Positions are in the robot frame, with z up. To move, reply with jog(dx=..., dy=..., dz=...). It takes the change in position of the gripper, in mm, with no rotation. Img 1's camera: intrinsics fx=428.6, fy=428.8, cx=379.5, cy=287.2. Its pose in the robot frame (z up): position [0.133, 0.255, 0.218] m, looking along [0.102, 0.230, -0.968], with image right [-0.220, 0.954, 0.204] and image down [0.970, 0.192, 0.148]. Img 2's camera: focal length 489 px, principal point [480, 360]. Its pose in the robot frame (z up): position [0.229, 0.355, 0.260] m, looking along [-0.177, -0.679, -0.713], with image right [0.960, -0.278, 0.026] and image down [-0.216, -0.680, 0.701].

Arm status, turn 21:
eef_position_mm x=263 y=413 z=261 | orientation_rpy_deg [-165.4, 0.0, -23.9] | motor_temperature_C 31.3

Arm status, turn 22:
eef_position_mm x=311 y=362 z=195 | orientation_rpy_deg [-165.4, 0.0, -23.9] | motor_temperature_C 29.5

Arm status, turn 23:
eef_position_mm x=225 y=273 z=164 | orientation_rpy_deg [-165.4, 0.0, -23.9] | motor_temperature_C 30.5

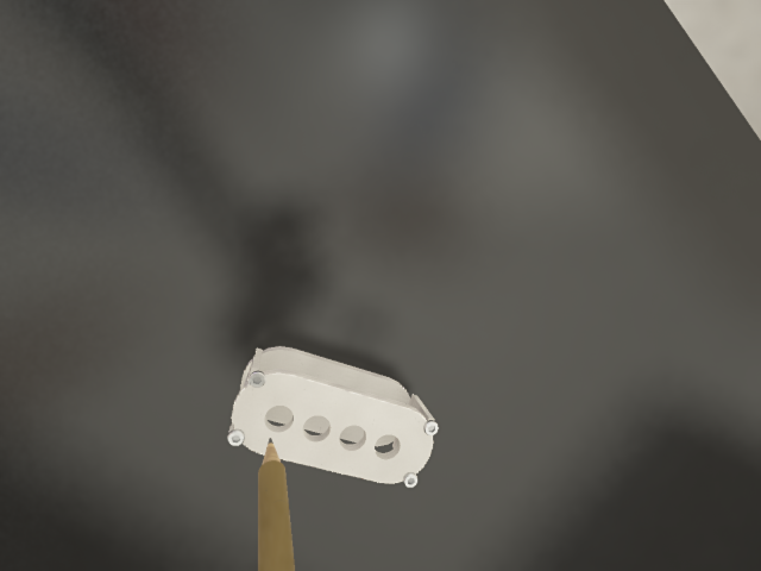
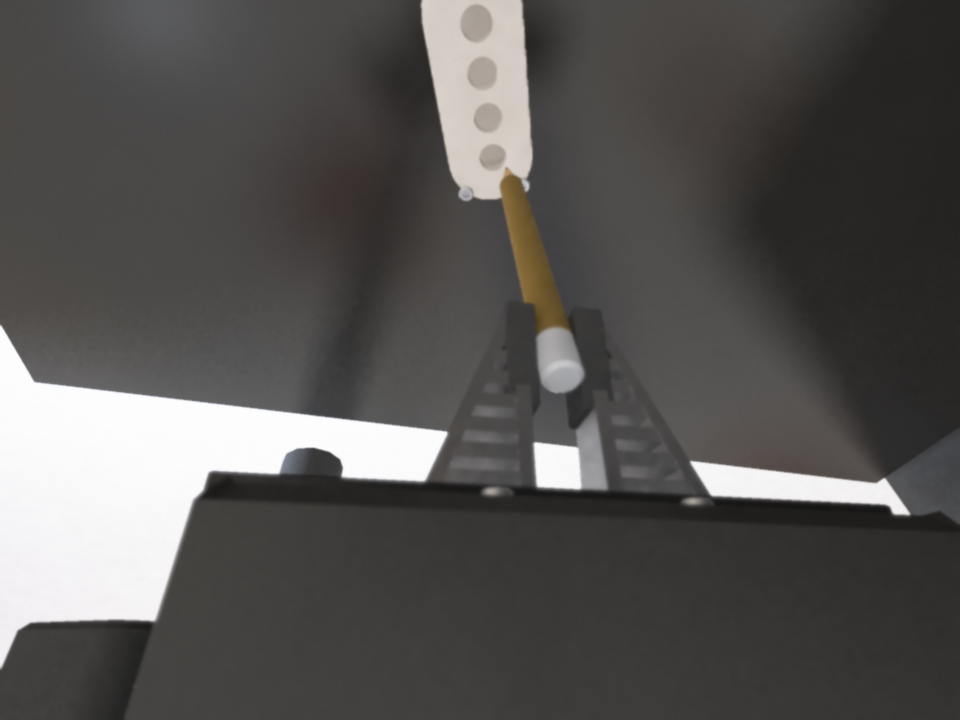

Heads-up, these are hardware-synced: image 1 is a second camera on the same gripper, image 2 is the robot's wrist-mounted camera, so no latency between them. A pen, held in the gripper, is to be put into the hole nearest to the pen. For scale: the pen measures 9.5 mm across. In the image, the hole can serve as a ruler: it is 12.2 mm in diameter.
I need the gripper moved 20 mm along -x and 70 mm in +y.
jog(dx=-20, dy=70, dz=0)

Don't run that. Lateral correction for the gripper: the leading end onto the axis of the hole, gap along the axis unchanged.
jog(dx=-5, dy=2, dz=0)

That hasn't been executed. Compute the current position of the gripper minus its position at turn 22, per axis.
x=-86 y=-89 z=-31
